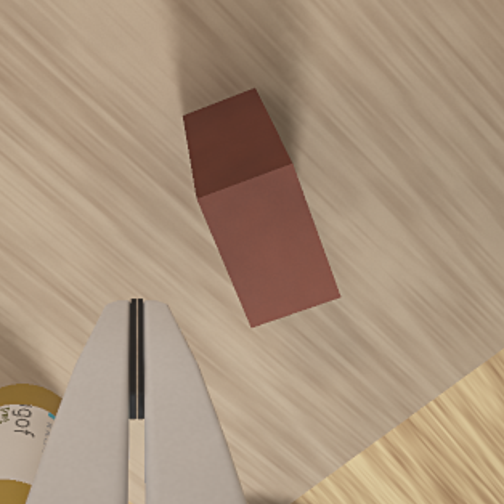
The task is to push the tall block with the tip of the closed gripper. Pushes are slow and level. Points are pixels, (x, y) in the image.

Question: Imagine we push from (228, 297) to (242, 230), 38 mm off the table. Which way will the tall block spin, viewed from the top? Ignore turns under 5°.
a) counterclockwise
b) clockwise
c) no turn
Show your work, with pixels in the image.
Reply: In the image, it goes mostly up.
The center of mass is at (253, 196). Projected to the push's height, it's at (252, 192).
The push's line passes through the center of mass.
Pushing up, through the center of mass, slides it with almost no turn.
Answer: c
